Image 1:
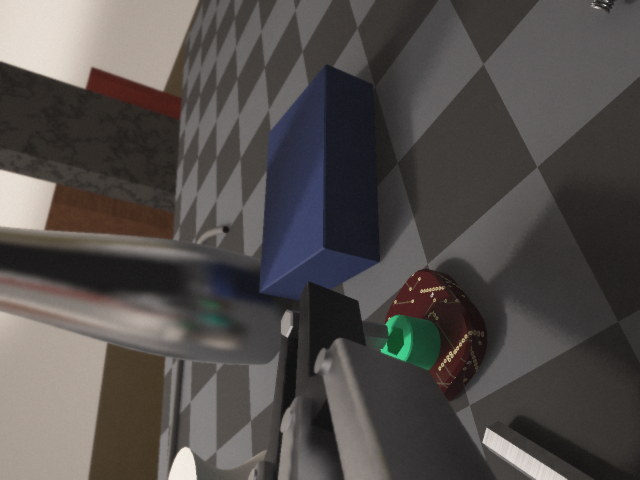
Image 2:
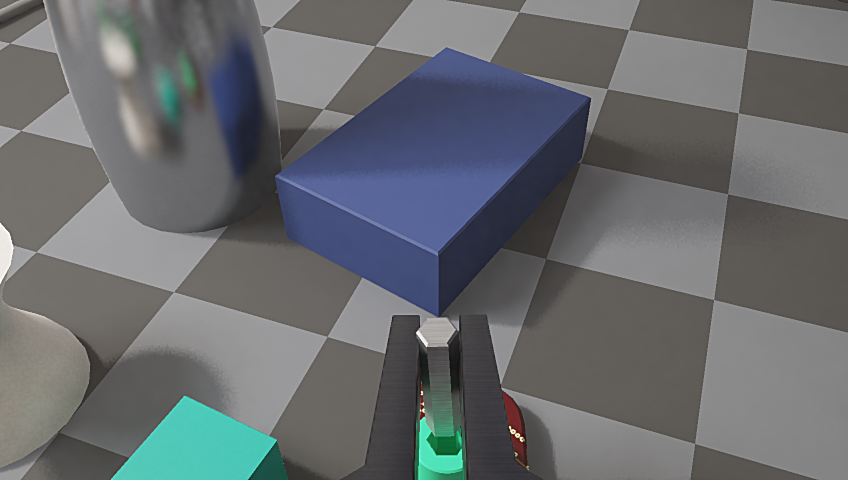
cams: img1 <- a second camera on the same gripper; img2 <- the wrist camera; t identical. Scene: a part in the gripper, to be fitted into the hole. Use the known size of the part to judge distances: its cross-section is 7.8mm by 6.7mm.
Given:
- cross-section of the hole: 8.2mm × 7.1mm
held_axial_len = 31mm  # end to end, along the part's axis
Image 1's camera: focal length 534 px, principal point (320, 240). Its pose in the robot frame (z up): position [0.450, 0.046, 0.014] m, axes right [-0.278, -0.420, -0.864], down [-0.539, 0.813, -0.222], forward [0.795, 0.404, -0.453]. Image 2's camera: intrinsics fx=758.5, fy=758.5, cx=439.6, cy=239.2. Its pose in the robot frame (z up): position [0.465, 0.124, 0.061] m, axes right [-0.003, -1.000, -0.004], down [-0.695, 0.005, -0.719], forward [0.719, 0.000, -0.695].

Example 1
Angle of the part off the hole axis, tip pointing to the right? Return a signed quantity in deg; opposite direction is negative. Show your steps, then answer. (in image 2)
Tip at (444, 423)
30 mm back along its center line: (437, 332)
If it were straight, that would be at (444, 332)
The difference has a component of 6.9 px to the left
At about 5.49 px/mm, that's 6.9 / 5.49 = 1.3 mm
Its back end leans asin(1.3 / 30) = 2° that way, so its tip points to the right
=> 2
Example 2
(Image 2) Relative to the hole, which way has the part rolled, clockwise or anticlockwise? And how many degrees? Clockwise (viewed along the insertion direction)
0°
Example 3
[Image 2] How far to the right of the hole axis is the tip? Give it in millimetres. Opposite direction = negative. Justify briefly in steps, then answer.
Tip at (444, 423), hole at (447, 439)
Gap along the axis ≈ 3.2 mm
Pushed straight in, it lands at (444, 431)
Its miss has a component of 2.7 px to the left
Scale that way ≈ 4.73 px/mm
Offset = 2.7 / 4.73 = 0.6 mm
=> -0.6
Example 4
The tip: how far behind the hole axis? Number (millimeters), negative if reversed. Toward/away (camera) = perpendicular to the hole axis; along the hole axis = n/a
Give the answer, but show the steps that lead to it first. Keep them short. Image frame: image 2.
Image 2: tip at (444, 423), hole at (447, 439)
Image 1: tip at (382, 336), hole at (395, 340)
Let g be the gap along the axis, d the offset away from image 2's camera, and s the offset to the right in image 2
s ≈ -0.6 mm
In image 2 it looks 3.3 mm out along the axis: 0.52 g + 0.86 d = 3.3
In image 1 it looks 3.7 mm out along the axis: 0.8 g + 0.47 d - 0.37 s = 3.7
Solving: g = 3.2 mm, d = 1.9 mm
=> 1.9
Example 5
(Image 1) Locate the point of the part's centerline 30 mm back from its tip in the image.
(288, 323)
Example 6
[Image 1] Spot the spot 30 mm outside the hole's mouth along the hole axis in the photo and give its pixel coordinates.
(303, 325)
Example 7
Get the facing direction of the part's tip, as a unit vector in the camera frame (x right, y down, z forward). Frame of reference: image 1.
[0.88, 0.19, 0.43]
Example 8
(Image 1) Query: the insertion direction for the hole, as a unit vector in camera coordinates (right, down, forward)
[0.86, 0.22, 0.45]
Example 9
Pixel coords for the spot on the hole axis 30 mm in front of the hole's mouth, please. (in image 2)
(447, 351)
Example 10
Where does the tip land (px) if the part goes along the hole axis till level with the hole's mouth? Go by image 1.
(391, 337)
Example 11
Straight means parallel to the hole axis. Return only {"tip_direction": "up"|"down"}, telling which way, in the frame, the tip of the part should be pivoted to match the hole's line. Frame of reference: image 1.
{"tip_direction": "down"}
